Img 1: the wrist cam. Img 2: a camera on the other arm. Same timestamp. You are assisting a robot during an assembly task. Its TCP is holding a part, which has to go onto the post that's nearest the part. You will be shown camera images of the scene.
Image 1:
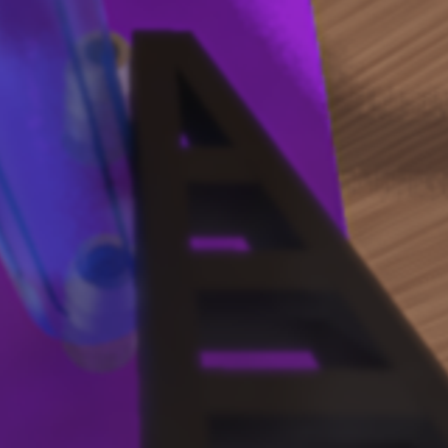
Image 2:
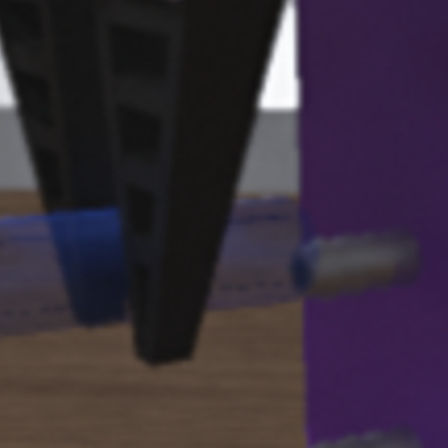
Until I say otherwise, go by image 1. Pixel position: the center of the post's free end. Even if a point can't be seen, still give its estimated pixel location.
(107, 261)
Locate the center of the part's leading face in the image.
(92, 280)
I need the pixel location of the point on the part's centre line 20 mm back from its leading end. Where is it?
(53, 172)
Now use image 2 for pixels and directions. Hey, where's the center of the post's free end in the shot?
(300, 273)
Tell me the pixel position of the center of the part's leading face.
(286, 249)
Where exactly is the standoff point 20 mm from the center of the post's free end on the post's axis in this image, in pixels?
(160, 296)
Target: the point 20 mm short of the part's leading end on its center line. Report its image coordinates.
(159, 261)
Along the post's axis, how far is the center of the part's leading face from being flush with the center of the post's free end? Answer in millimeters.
2.9 mm
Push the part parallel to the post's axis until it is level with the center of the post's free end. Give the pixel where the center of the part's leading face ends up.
(306, 245)
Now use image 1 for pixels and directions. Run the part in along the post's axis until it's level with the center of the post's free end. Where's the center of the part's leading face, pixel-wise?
(90, 296)
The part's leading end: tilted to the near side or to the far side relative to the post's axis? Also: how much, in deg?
6.8° to the far side
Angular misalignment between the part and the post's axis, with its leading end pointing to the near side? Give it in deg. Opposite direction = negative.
-6.8
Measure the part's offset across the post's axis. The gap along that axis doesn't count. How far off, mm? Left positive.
1.3 mm
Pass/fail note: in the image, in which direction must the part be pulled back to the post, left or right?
Right
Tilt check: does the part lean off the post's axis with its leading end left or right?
Right
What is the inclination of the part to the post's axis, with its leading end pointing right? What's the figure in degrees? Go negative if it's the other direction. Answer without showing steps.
10.4
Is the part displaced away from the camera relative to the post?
No
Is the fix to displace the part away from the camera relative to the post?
Yes
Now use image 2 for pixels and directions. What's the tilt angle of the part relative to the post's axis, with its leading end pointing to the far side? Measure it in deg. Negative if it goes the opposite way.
12.2
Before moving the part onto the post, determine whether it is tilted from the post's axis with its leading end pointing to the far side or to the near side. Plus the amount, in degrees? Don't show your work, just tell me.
12.2° to the far side
